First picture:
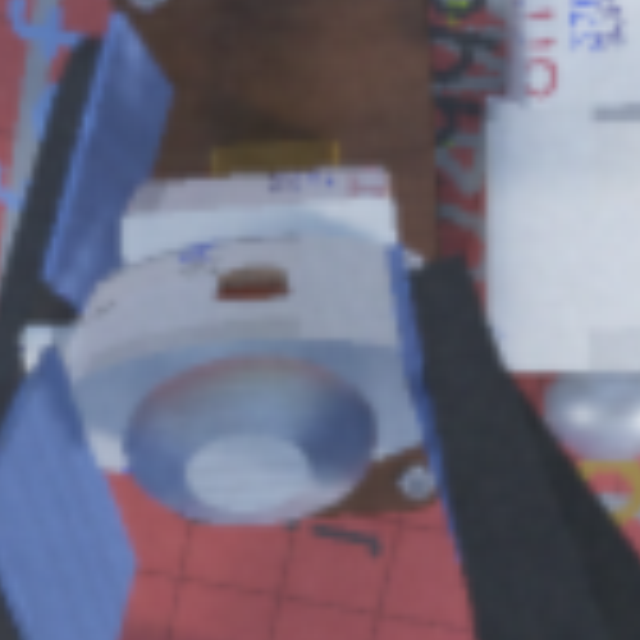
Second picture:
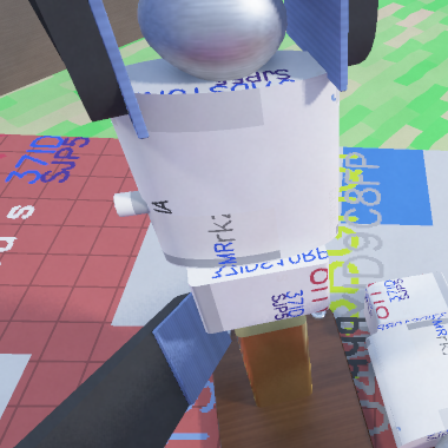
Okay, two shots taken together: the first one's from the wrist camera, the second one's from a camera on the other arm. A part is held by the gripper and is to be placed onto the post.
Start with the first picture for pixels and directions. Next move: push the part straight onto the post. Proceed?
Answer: Yes. It's lined up and straight, so push it straight on.
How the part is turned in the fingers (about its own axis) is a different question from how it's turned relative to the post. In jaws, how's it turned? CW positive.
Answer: +12°
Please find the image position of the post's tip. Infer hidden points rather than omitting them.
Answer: (270, 234)
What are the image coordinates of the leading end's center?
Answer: (266, 254)
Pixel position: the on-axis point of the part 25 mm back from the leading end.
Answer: (261, 310)
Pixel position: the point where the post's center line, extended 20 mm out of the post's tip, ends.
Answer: (266, 274)
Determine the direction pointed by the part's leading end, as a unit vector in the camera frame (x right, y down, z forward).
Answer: [-0.01, -0.34, 0.94]
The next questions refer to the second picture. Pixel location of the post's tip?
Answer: (270, 318)
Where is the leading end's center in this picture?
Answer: (264, 292)
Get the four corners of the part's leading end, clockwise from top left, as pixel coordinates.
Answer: (199, 274), (314, 254), (330, 310), (206, 335)
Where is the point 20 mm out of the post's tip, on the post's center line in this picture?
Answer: (261, 270)
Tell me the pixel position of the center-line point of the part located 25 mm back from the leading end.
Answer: (251, 219)
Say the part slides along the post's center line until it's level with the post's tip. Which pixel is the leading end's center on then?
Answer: (269, 318)
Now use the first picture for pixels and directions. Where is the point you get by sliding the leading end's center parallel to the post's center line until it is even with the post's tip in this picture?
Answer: (268, 233)
